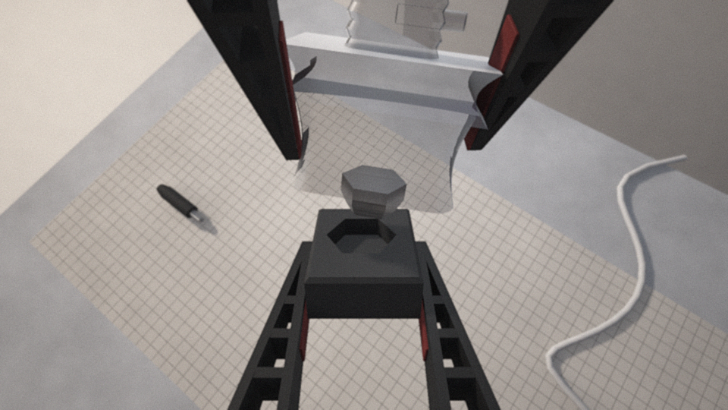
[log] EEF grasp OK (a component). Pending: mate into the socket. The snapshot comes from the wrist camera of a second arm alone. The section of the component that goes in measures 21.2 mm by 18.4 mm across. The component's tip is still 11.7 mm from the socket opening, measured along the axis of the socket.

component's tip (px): (370, 206)
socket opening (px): (361, 234)
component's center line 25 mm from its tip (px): (380, 135)
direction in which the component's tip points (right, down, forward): [-0.11, 0.86, 0.49]
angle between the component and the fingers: 30 degrees
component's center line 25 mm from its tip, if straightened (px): (371, 134)
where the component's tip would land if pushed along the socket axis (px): (370, 235)
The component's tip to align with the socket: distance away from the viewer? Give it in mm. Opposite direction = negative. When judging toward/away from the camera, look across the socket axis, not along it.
0.2
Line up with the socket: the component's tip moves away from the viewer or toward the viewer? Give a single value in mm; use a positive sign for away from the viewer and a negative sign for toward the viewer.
0.2
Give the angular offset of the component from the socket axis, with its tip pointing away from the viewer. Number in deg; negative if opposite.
0
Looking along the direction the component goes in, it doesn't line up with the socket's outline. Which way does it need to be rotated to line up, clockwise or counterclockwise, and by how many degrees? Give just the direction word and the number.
counterclockwise 8
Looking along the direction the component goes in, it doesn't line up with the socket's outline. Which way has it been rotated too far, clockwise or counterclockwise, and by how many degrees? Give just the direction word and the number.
clockwise 8
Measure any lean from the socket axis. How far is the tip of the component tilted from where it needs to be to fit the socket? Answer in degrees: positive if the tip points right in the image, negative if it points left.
-6°
